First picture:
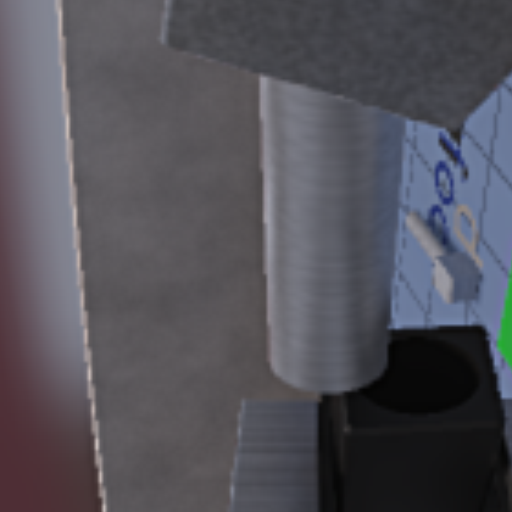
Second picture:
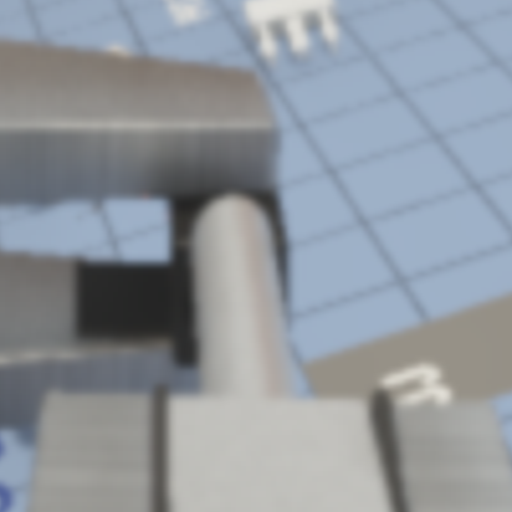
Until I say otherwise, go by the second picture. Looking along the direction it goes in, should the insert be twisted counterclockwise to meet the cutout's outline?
Yes.
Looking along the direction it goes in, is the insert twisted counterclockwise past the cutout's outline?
No.
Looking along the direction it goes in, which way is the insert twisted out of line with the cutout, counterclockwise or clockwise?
It's twisted 4° clockwise out of line.
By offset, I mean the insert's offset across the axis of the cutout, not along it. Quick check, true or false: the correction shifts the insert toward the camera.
False
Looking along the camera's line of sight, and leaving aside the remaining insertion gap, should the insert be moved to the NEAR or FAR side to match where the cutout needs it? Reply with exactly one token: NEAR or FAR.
FAR
